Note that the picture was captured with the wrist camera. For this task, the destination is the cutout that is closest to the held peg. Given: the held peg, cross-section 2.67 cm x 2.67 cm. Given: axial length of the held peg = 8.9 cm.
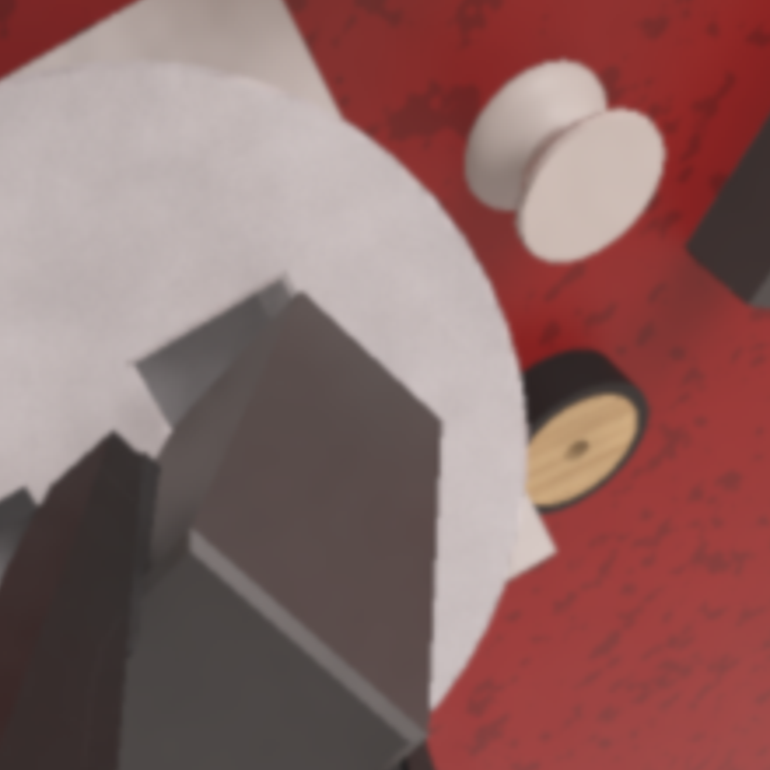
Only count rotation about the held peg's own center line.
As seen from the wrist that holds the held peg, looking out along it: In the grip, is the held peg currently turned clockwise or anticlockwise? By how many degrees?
6 degrees anticlockwise
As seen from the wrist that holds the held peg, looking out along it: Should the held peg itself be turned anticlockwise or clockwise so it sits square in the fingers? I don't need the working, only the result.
clockwise
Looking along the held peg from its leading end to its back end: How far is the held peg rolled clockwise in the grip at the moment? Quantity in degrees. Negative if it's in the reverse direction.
+6
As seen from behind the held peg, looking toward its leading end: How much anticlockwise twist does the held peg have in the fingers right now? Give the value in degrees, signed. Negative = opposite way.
+6
